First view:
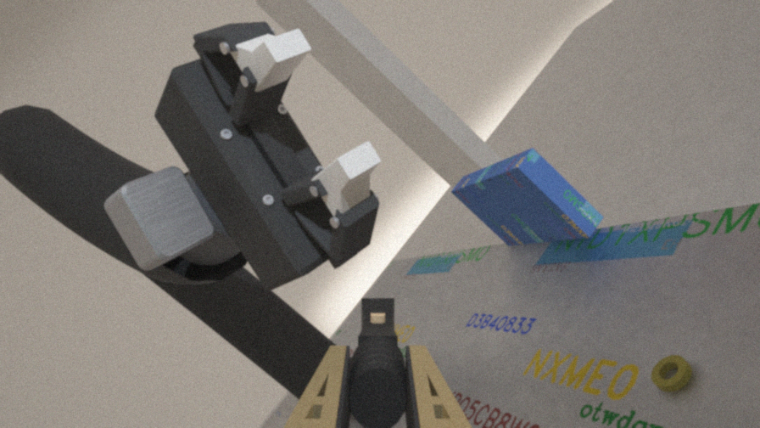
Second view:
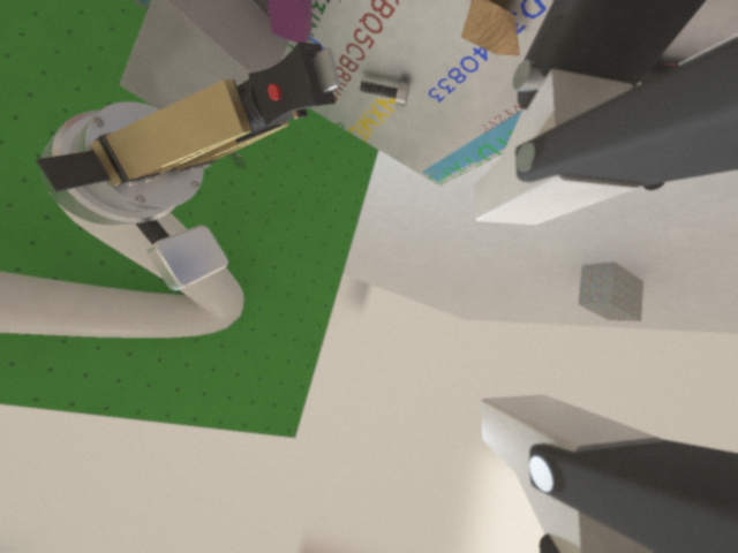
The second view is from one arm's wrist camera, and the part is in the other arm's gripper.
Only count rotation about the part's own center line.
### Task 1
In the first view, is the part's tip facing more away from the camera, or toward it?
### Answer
away

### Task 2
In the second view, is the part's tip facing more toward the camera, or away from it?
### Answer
toward

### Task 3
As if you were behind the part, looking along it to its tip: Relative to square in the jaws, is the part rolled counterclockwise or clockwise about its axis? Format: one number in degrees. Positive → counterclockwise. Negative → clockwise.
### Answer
0

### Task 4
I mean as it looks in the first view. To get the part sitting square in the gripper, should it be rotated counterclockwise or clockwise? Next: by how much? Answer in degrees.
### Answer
0 degrees

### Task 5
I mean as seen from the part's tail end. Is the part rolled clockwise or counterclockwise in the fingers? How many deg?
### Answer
0 degrees
